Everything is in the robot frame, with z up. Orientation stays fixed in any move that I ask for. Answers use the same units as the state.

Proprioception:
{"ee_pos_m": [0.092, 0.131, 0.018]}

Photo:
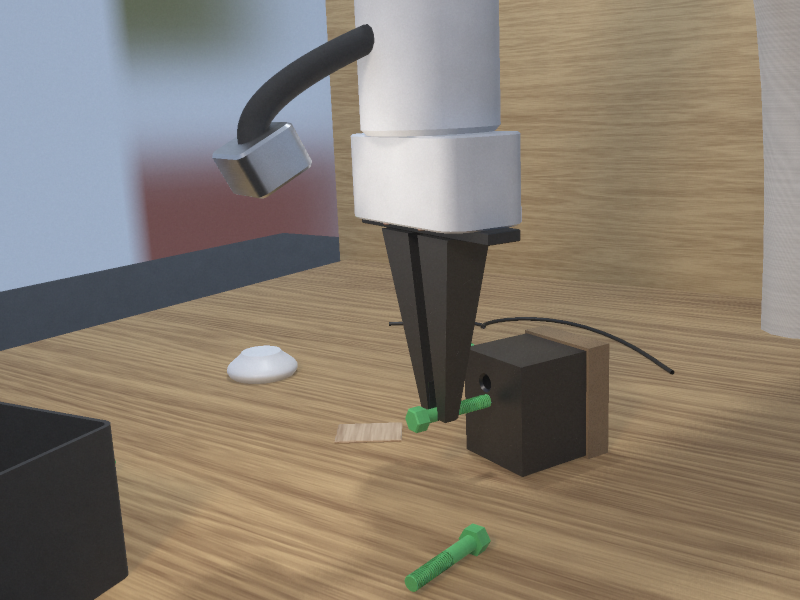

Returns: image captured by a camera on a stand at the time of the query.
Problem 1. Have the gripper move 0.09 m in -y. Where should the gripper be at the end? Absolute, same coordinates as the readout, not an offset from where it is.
[0.092, 0.041, 0.018]
